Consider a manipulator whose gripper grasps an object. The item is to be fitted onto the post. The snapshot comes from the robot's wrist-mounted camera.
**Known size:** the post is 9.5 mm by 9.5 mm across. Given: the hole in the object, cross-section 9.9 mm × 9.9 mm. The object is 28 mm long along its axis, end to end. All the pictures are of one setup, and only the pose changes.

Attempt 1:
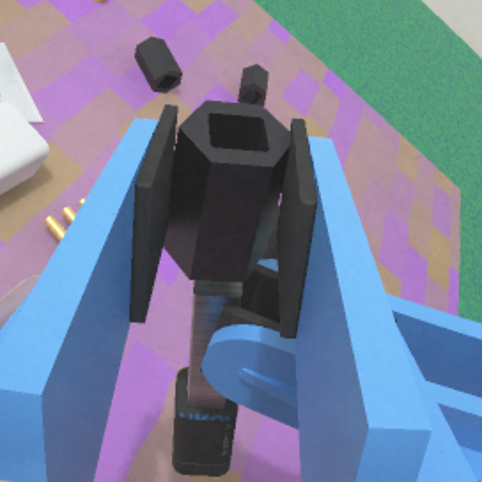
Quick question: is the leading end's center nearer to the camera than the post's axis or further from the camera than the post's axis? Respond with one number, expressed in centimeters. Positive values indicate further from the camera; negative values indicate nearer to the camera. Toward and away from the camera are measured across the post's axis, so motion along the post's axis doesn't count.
-0.05

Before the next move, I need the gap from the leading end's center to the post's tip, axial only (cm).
0.90 cm

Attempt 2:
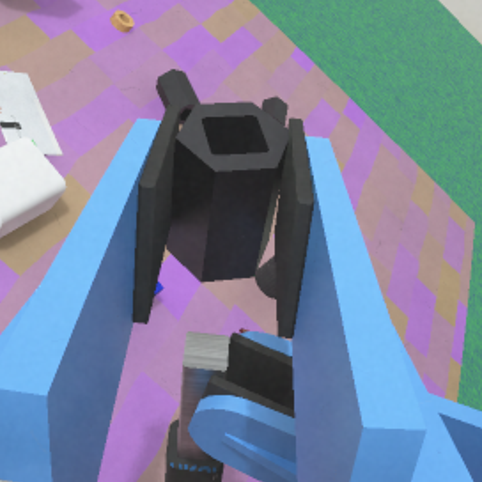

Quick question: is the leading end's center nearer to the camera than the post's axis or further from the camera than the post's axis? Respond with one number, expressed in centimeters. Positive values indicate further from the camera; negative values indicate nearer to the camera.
0.41

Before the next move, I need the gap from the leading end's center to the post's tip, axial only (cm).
2.93 cm

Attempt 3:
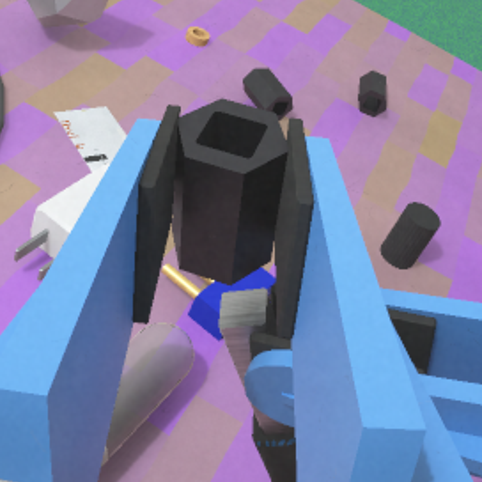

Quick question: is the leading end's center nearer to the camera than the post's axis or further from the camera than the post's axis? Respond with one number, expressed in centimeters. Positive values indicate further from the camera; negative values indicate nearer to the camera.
0.42

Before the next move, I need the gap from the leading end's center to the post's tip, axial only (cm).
1.42 cm

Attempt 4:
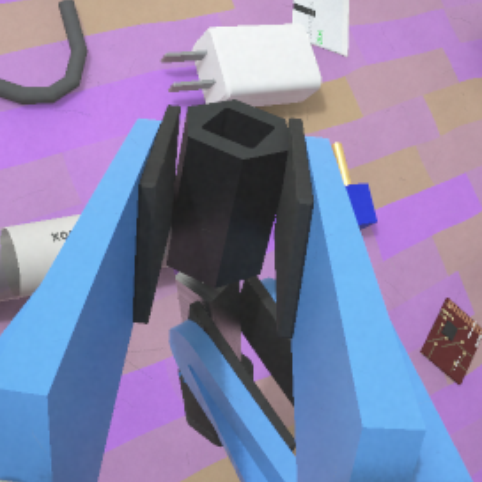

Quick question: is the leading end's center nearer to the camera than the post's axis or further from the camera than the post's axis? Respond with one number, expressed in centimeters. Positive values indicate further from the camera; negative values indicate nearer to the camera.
-0.12

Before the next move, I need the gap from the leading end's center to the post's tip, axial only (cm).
0.91 cm

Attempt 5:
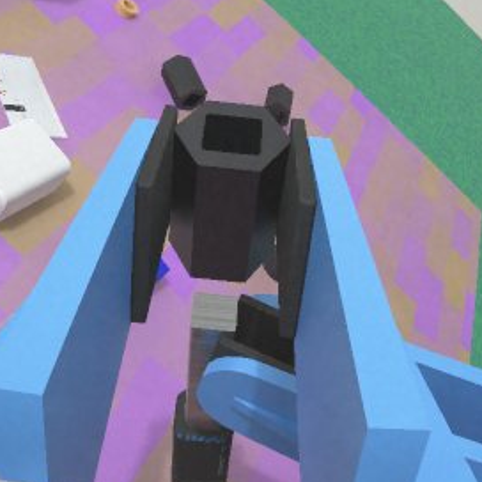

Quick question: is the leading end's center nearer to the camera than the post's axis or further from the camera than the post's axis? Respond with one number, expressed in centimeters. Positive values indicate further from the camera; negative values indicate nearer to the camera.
0.00

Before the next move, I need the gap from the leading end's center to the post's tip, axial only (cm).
2.02 cm

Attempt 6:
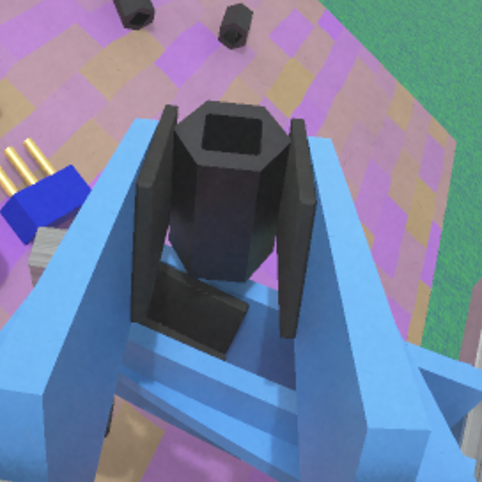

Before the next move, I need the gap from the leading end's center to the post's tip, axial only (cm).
0.10 cm

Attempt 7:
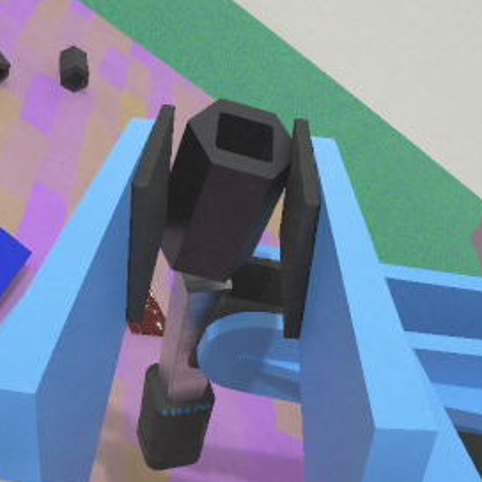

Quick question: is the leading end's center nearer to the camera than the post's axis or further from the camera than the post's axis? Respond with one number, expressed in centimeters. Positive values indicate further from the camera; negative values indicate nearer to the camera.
-0.11

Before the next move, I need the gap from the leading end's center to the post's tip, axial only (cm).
0.96 cm
